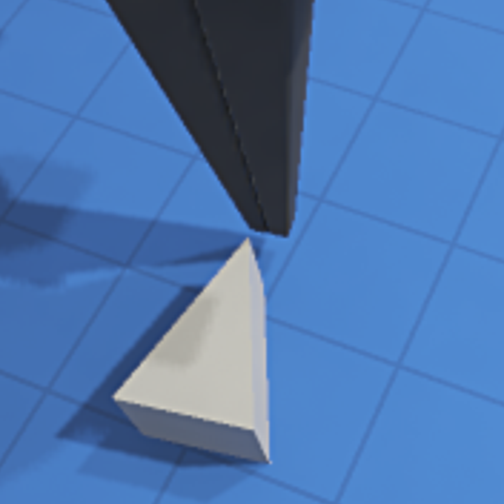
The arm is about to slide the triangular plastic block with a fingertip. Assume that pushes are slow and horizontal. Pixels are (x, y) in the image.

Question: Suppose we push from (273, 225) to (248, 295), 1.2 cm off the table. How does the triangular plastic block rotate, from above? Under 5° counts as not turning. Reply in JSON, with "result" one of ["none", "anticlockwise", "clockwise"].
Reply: {"result": "none"}

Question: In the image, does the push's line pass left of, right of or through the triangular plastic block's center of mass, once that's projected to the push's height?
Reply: Through it

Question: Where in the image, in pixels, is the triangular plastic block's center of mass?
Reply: (216, 372)

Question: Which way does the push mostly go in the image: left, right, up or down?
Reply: down
